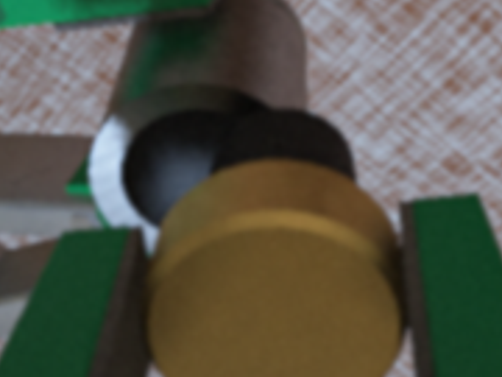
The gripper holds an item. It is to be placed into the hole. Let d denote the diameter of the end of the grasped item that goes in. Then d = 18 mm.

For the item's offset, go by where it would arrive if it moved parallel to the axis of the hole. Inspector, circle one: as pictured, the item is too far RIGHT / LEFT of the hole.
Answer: Right
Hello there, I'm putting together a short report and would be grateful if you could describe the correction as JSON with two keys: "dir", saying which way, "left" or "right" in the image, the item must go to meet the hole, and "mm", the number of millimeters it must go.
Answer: {"dir": "left", "mm": 10}
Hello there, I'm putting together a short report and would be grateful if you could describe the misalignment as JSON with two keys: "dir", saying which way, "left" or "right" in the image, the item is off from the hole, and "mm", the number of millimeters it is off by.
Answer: {"dir": "right", "mm": 10}
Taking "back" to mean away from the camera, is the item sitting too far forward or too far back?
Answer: too far forward
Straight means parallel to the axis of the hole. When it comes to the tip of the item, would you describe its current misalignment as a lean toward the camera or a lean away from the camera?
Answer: Away
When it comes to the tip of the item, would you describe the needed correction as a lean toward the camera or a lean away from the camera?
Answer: Toward
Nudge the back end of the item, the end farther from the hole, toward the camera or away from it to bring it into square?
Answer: Away from it
